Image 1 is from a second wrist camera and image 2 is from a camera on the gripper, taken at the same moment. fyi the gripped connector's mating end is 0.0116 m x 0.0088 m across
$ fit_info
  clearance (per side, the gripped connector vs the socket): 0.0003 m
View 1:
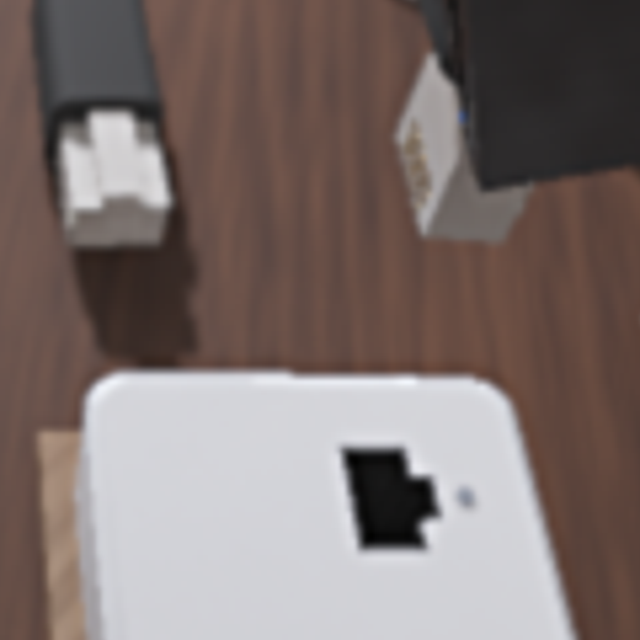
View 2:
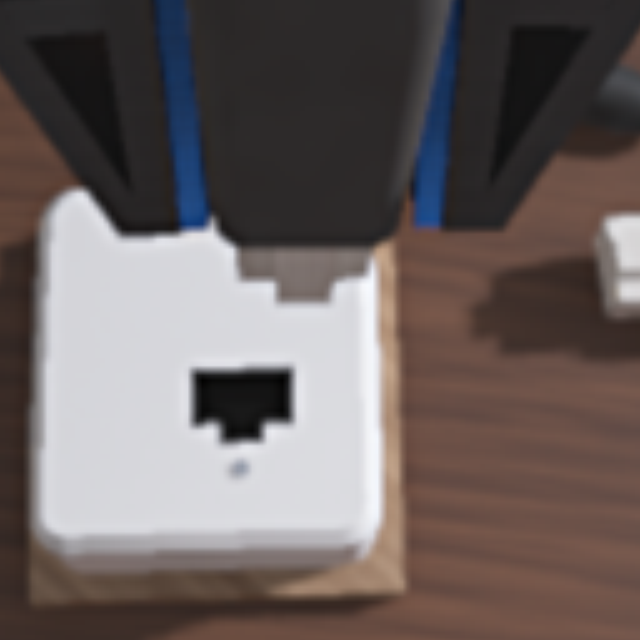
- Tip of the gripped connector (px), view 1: (447, 189)
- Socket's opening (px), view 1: (383, 497)
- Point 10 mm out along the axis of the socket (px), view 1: (412, 439)
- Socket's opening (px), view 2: (241, 396)
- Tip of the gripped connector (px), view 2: (302, 248)
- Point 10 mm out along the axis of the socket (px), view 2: (236, 369)
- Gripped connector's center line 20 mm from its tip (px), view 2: (307, 143)
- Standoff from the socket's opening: 34.7 mm
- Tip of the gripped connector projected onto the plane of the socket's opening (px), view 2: (304, 367)
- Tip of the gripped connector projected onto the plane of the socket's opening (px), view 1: (339, 435)
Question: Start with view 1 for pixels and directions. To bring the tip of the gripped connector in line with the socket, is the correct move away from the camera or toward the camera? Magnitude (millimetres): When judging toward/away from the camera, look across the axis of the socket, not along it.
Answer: 4.7 mm toward
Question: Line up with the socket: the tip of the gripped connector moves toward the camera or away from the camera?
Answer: Toward
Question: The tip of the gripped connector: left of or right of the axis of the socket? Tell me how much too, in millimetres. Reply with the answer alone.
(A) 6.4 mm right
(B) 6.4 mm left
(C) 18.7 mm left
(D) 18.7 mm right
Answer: B
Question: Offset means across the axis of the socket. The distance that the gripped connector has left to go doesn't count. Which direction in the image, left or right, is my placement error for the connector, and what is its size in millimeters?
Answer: Left, 6.4 mm
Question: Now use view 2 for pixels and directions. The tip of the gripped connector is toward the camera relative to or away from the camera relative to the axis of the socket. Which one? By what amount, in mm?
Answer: 2.6 mm away
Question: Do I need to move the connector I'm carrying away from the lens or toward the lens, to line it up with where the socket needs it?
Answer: I need to move it toward the lens.
